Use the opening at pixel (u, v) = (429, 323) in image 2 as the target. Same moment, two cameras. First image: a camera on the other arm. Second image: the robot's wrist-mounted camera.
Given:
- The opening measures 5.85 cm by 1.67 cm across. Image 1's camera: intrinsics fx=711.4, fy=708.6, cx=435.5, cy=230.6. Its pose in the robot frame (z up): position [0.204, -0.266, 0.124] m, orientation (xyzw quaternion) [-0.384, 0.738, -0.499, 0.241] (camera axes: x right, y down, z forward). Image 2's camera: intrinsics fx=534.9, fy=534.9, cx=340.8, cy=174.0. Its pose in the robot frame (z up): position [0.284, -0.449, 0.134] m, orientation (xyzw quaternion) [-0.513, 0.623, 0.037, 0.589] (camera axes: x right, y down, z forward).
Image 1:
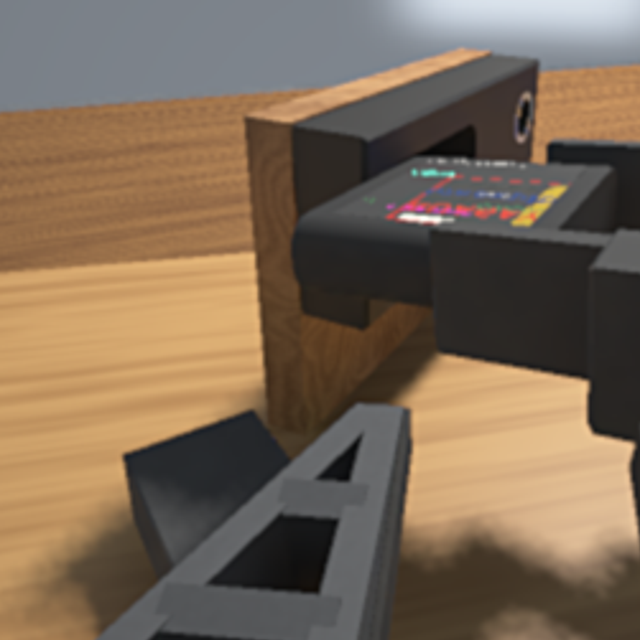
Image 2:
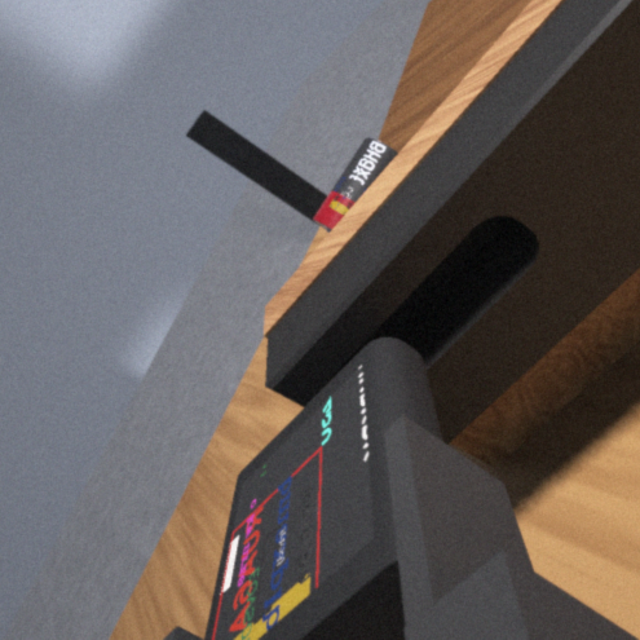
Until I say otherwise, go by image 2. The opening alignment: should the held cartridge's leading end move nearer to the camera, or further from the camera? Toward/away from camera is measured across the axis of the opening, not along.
nearer
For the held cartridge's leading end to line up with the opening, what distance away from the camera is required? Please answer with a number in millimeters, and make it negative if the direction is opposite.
-22.0
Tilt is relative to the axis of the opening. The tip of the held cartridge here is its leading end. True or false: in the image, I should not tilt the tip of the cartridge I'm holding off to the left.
False
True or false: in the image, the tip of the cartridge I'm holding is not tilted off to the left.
True
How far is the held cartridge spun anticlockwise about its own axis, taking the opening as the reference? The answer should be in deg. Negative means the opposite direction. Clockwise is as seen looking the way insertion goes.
-1
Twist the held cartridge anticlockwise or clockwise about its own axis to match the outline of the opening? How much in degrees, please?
1 degree anticlockwise
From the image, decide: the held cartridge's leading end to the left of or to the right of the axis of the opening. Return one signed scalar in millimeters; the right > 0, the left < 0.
-27.0
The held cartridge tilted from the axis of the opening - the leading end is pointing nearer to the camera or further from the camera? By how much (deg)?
4 degrees further
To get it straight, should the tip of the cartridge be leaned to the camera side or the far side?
Lean it 4° to the camera side.
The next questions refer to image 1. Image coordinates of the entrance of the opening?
(434, 174)
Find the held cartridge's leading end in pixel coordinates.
(370, 215)
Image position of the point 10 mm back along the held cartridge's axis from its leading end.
(410, 219)
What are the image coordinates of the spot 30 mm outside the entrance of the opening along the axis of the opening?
(545, 193)
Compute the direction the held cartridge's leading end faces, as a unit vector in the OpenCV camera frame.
[-0.90, -0.09, 0.42]
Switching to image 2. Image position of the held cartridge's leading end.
(326, 427)
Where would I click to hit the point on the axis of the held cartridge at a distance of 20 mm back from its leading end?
(325, 506)
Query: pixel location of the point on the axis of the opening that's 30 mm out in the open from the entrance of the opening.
(474, 438)
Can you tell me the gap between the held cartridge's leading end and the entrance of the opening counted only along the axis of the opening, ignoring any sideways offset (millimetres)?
1.0
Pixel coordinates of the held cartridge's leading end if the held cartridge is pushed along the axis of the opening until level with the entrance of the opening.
(326, 424)
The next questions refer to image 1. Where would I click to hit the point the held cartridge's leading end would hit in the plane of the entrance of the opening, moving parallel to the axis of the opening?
(365, 214)
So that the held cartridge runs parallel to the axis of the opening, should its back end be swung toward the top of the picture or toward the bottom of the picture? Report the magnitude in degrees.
5 degrees down
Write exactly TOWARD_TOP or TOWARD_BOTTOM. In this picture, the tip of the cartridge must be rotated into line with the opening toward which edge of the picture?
TOWARD_TOP
